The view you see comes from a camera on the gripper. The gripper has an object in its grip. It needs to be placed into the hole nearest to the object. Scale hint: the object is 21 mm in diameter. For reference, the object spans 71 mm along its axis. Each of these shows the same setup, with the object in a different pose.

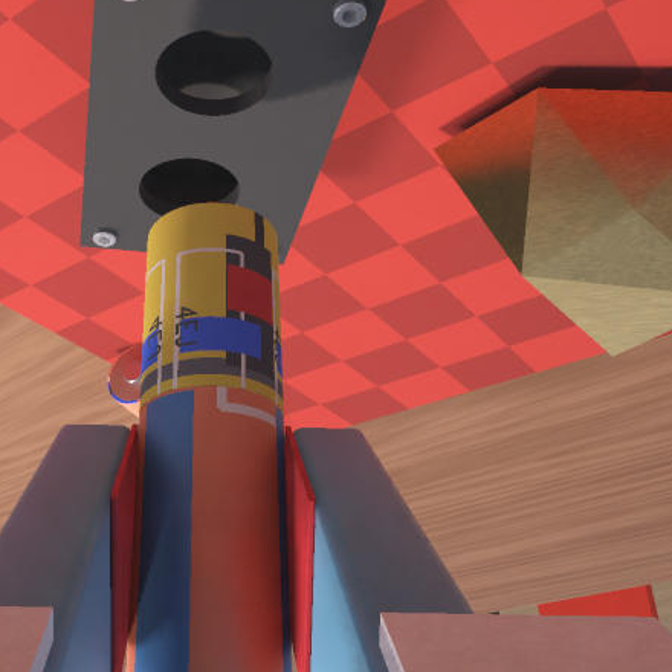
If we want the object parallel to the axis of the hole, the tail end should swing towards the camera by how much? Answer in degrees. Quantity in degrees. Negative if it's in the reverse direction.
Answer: 0
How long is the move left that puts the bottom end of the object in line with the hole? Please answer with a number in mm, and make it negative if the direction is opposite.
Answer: 0
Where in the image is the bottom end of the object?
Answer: (212, 240)
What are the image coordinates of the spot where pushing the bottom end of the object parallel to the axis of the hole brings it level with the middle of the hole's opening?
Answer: (214, 75)

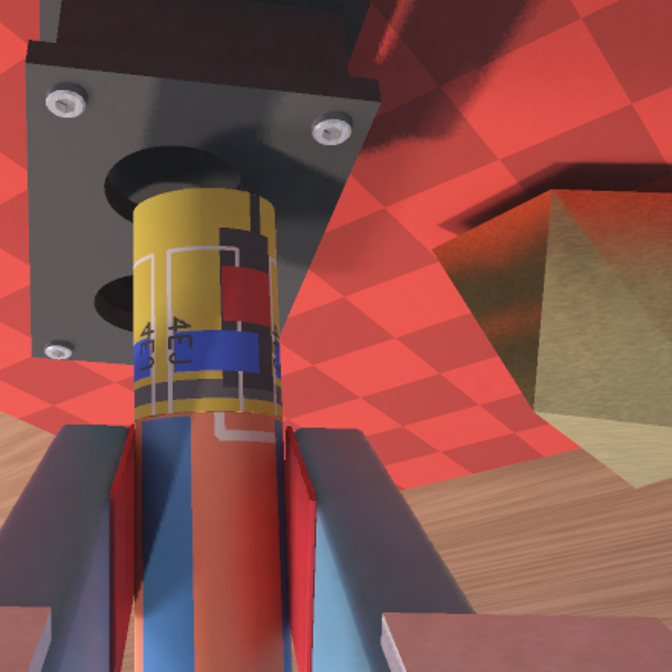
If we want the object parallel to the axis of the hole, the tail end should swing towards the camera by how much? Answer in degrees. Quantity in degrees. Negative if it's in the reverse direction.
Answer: 17
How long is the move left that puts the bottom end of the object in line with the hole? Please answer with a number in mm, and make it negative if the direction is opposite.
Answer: 5
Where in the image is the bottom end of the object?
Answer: (203, 211)
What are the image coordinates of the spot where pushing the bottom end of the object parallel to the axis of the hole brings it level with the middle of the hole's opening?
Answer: (204, 181)

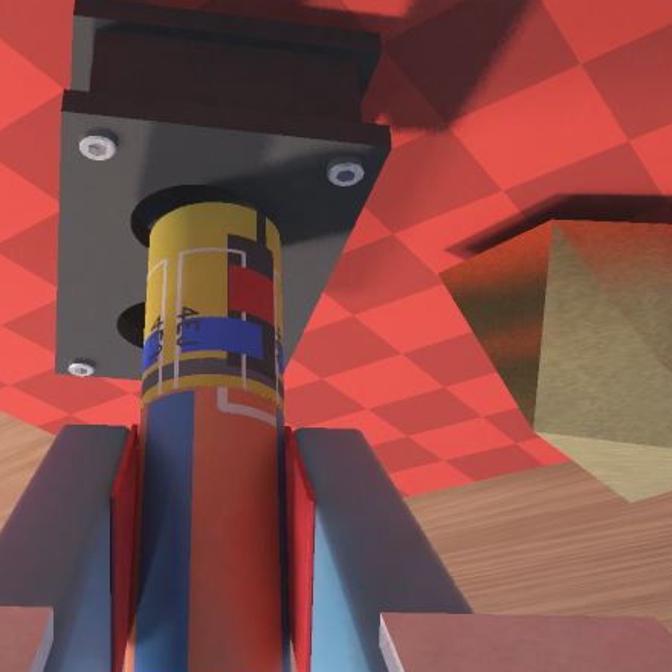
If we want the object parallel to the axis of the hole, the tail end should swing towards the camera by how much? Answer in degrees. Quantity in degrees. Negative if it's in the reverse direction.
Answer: 0
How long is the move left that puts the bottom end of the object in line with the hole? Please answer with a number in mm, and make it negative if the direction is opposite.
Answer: 3
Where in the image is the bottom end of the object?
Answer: (214, 239)
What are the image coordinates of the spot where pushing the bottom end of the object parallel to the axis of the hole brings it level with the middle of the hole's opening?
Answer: (214, 223)

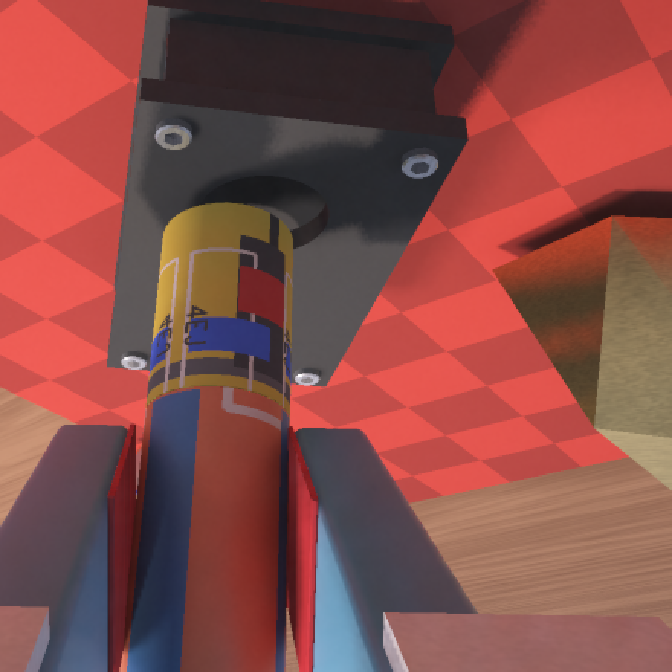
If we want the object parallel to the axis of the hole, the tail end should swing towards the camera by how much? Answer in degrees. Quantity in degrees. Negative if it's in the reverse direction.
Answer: 0
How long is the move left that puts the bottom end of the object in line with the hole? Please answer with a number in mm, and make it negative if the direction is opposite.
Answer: -6
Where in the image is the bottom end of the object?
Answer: (228, 240)
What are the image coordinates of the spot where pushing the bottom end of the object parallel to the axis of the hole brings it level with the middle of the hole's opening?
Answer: (228, 216)

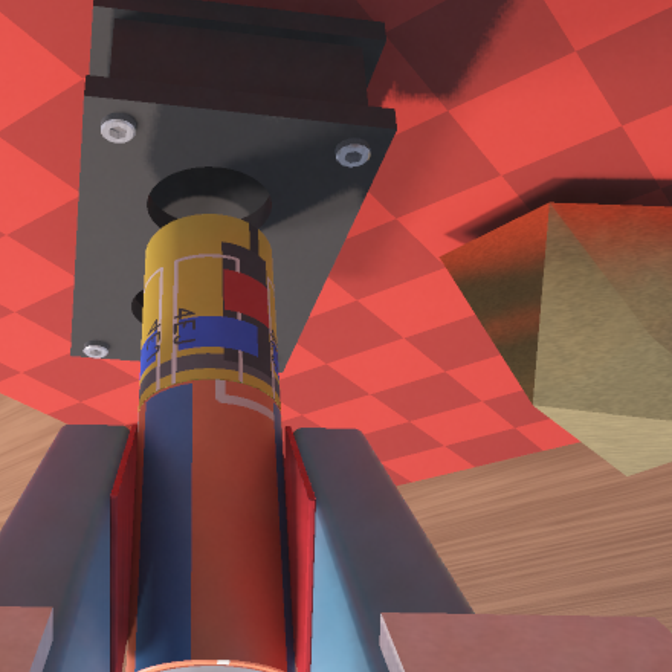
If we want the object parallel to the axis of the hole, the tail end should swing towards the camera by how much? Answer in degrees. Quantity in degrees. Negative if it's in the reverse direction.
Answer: -6
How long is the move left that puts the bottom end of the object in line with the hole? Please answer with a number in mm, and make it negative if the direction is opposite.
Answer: 0
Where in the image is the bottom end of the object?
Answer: (208, 255)
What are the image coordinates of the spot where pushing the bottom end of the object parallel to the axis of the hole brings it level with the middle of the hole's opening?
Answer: (209, 206)

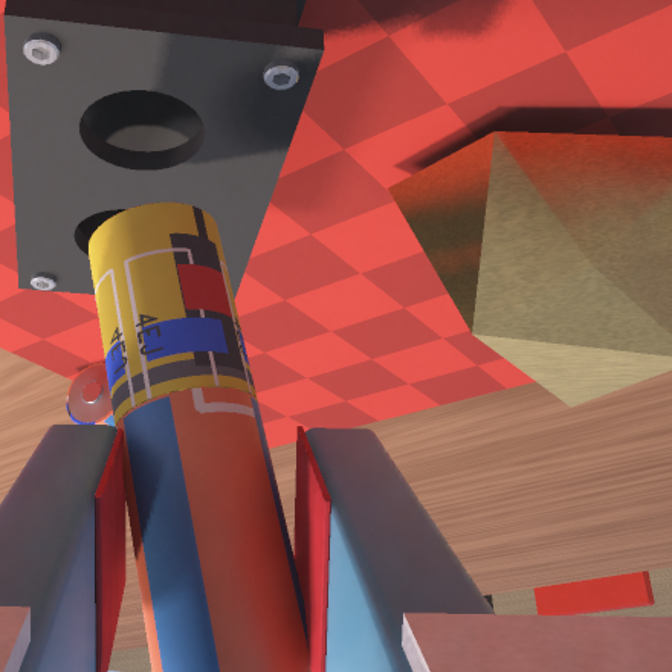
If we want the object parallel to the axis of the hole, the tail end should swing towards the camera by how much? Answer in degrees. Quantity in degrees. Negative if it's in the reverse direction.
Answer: -2
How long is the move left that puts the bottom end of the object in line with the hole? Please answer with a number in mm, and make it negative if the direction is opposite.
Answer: 3
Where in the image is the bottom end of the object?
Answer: (153, 240)
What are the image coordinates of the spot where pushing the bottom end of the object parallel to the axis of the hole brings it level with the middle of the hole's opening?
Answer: (157, 134)

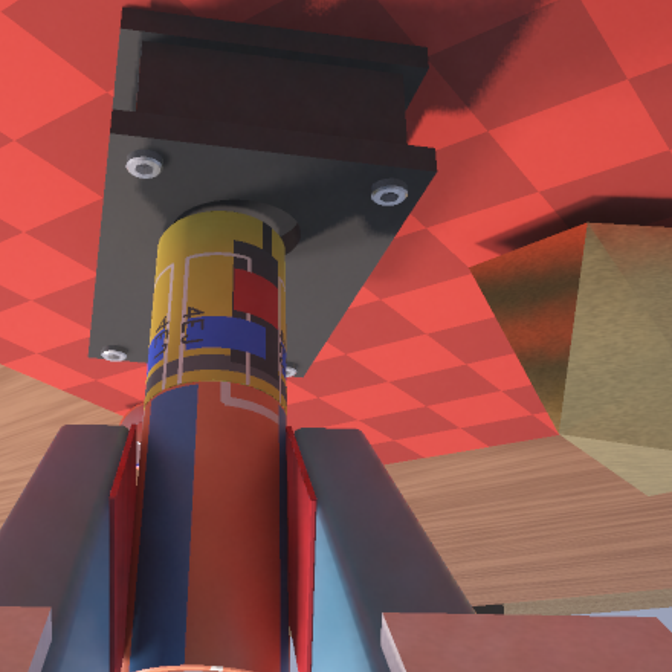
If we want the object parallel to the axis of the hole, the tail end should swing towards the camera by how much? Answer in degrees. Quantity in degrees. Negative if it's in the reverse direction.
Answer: -10
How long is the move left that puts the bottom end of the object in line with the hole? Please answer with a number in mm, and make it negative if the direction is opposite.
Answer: -2
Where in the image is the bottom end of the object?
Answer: (221, 251)
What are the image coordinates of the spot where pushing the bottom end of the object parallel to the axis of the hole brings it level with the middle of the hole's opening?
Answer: (221, 236)

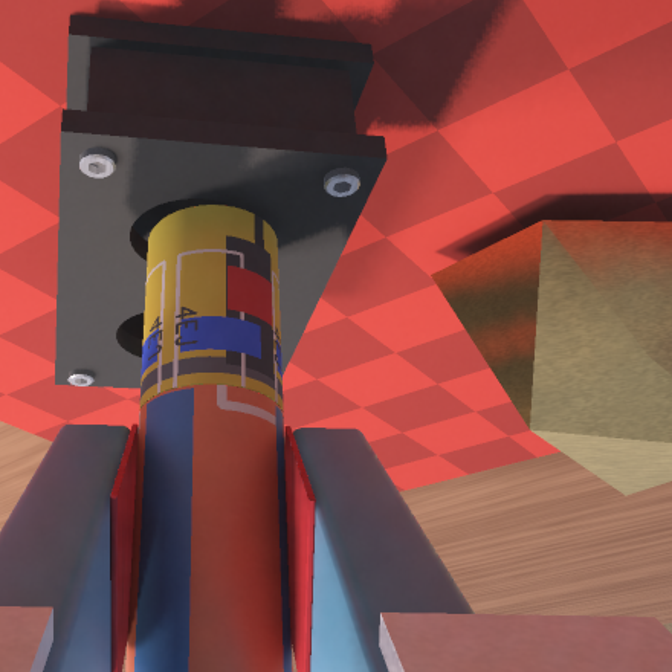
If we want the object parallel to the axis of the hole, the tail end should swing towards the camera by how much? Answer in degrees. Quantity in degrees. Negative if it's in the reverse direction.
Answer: -2
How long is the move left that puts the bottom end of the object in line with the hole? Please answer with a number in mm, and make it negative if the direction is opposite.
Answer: 3
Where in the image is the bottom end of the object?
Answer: (212, 243)
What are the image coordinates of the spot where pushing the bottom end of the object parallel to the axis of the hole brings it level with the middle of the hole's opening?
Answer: (212, 230)
